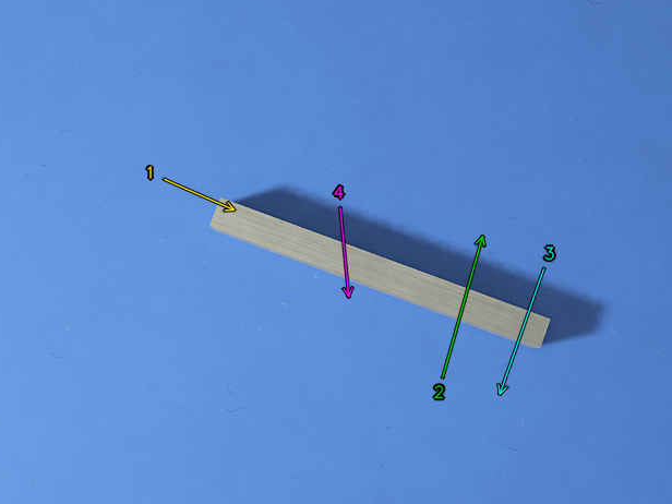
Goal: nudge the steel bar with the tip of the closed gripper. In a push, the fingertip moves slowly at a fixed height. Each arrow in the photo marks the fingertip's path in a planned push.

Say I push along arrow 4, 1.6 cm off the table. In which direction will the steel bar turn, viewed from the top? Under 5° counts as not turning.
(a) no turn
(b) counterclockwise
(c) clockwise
b
